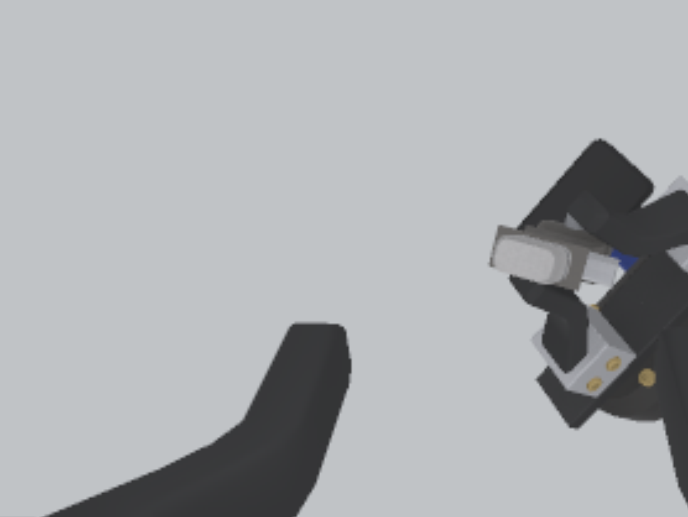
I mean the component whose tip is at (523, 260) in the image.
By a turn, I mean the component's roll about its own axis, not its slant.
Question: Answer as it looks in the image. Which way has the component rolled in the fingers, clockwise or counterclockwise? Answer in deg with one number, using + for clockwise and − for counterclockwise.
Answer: -27

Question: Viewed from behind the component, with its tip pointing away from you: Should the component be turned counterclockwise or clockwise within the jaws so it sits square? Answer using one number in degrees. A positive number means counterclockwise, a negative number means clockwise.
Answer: 27

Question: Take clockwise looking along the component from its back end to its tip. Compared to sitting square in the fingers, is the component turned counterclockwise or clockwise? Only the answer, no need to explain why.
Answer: clockwise

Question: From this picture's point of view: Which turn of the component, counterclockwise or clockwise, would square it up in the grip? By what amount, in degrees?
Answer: clockwise, 27°

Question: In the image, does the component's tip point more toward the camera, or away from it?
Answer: toward
